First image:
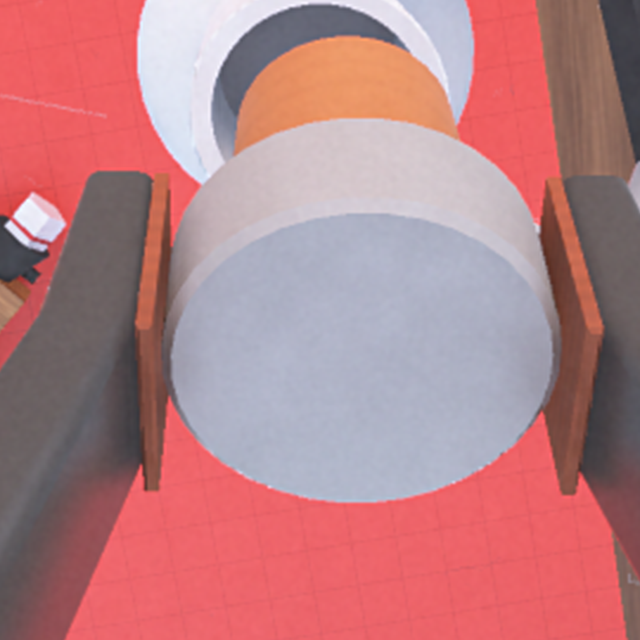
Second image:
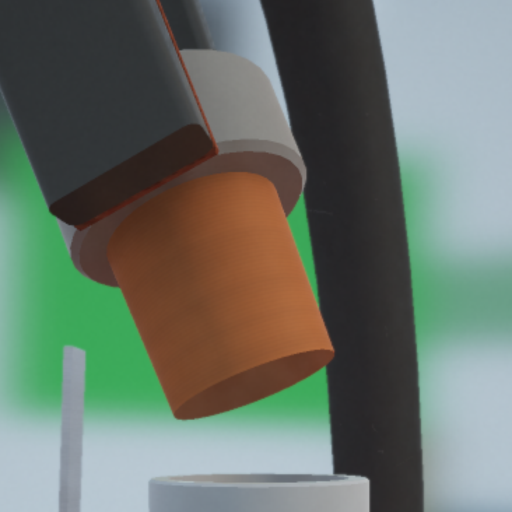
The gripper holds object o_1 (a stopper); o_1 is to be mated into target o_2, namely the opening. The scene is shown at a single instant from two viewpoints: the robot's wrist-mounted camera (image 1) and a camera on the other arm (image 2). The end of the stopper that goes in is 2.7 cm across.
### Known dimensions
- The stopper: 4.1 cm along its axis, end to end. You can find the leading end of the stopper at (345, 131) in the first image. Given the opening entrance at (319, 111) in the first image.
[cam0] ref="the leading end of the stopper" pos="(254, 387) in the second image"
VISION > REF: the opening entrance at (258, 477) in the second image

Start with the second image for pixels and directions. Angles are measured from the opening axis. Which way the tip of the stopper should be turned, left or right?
It should be turned to the left.
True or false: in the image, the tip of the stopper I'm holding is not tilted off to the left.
True
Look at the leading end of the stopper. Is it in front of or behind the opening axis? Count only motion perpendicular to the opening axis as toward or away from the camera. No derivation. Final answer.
in front
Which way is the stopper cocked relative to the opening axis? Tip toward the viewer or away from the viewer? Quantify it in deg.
6° toward
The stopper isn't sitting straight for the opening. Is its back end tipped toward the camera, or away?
Away
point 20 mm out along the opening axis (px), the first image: (327, 142)
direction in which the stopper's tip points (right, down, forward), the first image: [0.00, -0.53, 0.85]
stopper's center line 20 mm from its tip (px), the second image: (206, 265)
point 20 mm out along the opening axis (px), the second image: (257, 346)
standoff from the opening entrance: 13.6 mm
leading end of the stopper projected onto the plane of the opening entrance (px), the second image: (254, 478)
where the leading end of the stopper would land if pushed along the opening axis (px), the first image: (338, 111)
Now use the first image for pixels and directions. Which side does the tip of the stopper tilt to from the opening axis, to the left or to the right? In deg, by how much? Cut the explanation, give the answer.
1° right
